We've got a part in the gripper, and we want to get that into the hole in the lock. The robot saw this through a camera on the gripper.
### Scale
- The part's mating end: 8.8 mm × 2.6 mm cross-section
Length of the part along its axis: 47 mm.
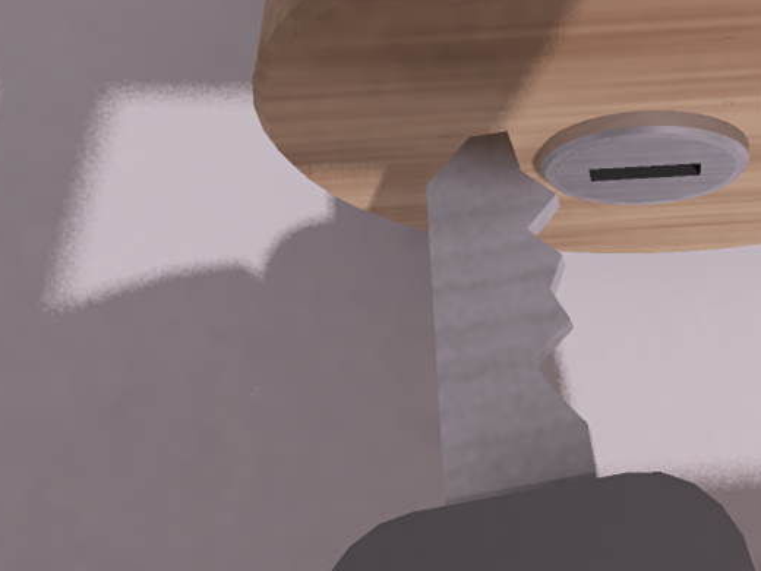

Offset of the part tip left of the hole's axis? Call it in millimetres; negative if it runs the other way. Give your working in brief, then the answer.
Tip at (491, 141), hole at (645, 172)
Gap along the axis ≈ 1.9 mm
Pushed straight in, it lands at (491, 116)
Its miss has a component of 151.6 px left
Scale that way ≈ 13.17 px/mm
Offset = 151.6 / 13.17 = 11.5 mm
Final answer: 11.5
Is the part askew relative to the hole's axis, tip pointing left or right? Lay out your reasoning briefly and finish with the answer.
Tip at (491, 141)
20 mm back along its center line: (520, 452)
If it were straight, that would be at (482, 457)
The difference has a component of 38.7 px right
At about 17.05 px/mm, that's 38.7 / 17.05 = 2.3 mm
Its tail end leans asin(2.3 / 20) = 7° that way, so its tip points left
Final answer: Left
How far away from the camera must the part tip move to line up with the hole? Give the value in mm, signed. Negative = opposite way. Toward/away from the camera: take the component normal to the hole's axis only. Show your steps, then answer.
Tip at (491, 141), hole at (645, 172)
Gap along the axis ≈ 1.9 mm
Pushed straight in, it lands at (491, 116)
Its miss has a component of 59.9 px toward the camera
Scale that way ≈ 5.0 px/mm
Offset = 59.9 / 5.0 = 12.0 mm
Final answer: 12.0
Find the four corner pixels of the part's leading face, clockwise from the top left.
(468, 137), (507, 130), (512, 145), (475, 151)
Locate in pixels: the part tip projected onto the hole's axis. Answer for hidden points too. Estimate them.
(646, 194)
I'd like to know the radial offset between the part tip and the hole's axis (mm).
16.6 mm
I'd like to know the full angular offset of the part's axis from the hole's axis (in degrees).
7°
